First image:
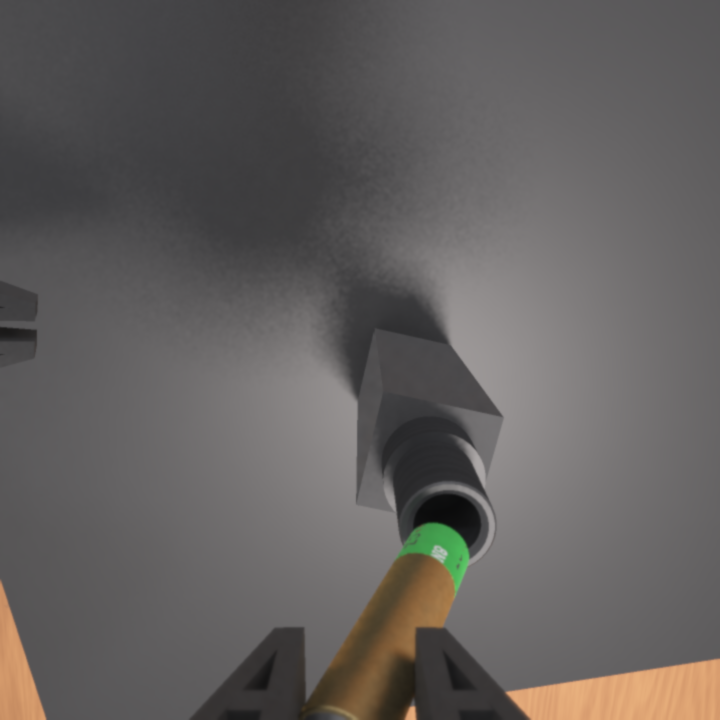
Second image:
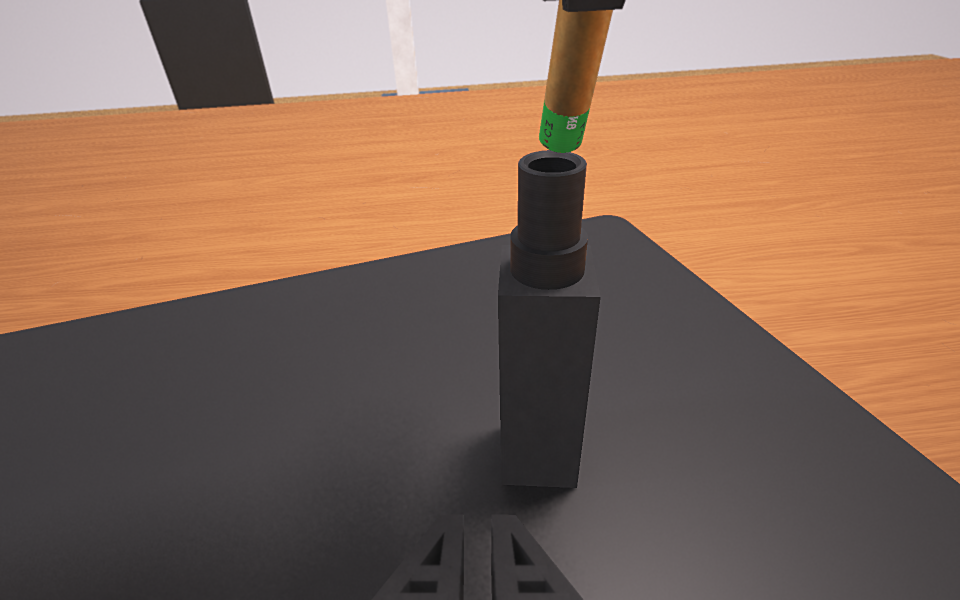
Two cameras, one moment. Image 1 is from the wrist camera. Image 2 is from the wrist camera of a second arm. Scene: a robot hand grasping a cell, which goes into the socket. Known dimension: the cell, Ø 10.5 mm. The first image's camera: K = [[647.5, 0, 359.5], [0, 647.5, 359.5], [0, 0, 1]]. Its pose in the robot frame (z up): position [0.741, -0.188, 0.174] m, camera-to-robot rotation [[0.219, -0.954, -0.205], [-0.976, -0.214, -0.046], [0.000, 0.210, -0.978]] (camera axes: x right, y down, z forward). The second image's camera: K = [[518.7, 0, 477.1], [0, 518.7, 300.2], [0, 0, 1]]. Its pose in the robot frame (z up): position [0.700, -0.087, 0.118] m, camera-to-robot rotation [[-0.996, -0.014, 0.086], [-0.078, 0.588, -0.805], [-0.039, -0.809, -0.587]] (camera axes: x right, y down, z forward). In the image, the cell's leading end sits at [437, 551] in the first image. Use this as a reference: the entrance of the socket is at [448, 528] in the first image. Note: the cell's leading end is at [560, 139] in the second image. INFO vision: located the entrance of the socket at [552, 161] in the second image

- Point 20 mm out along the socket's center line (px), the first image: [466, 592]
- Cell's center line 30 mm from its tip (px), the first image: [378, 667]
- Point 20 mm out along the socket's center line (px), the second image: [556, 77]
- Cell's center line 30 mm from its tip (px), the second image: [584, 13]
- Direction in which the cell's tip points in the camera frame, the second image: [-0.02, 0.55, 0.83]
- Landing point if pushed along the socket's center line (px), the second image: [558, 164]
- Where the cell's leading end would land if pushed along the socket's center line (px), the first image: [433, 533]
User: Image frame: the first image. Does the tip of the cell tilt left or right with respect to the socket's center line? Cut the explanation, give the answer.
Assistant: Right
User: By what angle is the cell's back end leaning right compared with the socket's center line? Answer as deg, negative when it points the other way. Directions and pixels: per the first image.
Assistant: -20
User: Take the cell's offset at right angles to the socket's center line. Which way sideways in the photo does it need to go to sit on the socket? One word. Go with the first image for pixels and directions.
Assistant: right
